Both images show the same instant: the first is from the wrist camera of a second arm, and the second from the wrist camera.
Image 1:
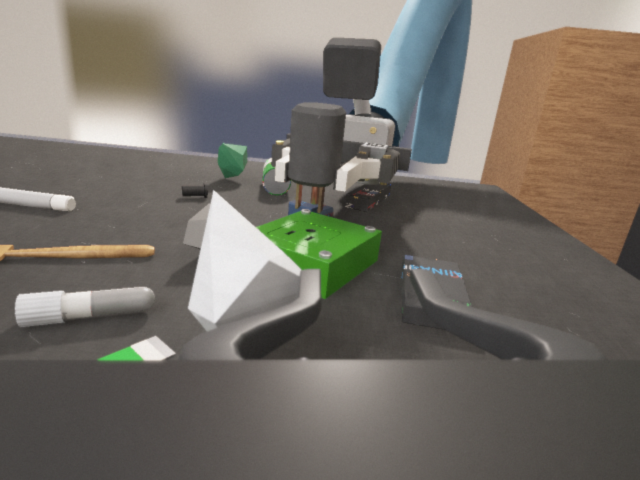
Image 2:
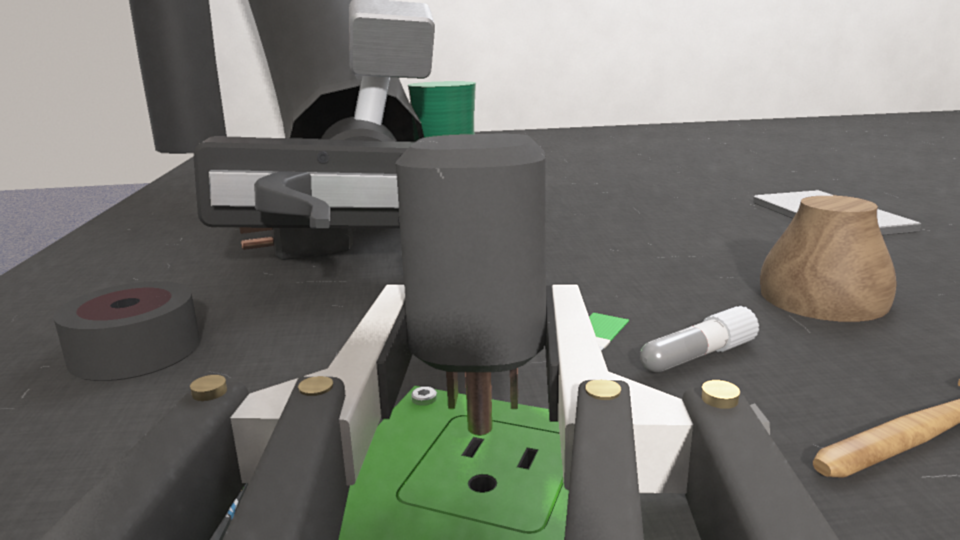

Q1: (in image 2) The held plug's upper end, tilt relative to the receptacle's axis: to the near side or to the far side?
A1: Far side

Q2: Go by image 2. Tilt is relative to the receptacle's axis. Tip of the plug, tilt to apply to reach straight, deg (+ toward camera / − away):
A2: -3°

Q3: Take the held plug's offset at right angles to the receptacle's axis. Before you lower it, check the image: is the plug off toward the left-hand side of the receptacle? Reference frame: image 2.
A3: Yes

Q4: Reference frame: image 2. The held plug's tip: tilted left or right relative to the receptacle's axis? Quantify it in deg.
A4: 0°

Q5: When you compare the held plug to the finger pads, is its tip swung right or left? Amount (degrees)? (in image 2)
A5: Right, 1°

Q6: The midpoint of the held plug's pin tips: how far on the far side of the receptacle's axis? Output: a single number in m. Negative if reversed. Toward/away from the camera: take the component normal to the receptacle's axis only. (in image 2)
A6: -0.0037

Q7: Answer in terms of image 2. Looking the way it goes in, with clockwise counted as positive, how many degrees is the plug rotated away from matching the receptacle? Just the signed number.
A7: -17

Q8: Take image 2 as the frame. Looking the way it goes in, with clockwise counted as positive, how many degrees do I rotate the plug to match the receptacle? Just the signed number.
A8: +17
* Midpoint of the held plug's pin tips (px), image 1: (311, 206)
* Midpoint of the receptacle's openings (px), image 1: (305, 233)
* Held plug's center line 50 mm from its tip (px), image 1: (319, 113)
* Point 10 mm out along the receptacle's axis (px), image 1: (306, 216)
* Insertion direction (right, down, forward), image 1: [-0.09, 0.93, 0.36]
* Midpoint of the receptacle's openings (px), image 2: (492, 466)
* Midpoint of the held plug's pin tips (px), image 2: (482, 415)
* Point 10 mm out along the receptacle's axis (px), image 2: (491, 425)
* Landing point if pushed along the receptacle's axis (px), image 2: (483, 477)
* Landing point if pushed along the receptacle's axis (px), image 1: (309, 231)

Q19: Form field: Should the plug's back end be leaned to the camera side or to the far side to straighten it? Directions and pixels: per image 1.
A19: The back end should be leaned 3° to the far side.

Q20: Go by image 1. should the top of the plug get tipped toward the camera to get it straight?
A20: no
